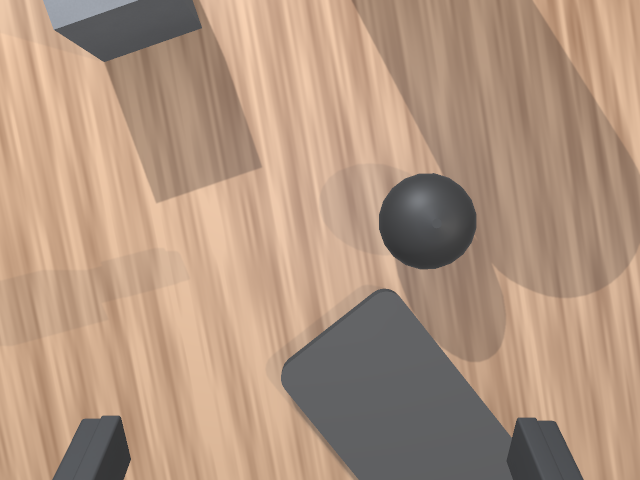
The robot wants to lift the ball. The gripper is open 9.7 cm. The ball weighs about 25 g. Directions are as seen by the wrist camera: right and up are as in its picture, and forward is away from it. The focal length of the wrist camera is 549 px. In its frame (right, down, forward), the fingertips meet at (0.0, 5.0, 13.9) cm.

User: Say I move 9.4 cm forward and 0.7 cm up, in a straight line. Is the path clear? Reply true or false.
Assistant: true

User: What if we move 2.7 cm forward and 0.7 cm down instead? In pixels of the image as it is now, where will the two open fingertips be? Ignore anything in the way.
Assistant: (158, 427) and (479, 429)

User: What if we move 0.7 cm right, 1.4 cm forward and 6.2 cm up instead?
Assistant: (169, 195) and (517, 196)

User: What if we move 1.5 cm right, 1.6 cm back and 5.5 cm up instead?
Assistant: (171, 217) and (603, 219)

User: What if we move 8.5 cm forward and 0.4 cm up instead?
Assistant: (200, 352) and (438, 353)

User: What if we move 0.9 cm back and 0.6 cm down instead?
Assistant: (114, 474) and (523, 476)

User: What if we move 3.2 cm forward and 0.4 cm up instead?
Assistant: (163, 386) and (474, 388)
